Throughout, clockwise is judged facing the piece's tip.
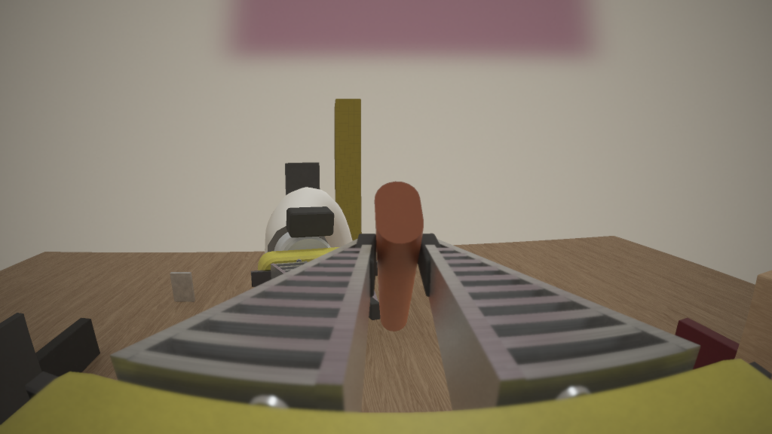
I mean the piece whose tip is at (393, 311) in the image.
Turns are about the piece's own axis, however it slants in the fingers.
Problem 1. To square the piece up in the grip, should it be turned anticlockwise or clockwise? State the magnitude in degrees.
5 deg anticlockwise
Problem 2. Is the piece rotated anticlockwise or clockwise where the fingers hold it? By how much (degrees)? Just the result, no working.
5 deg clockwise
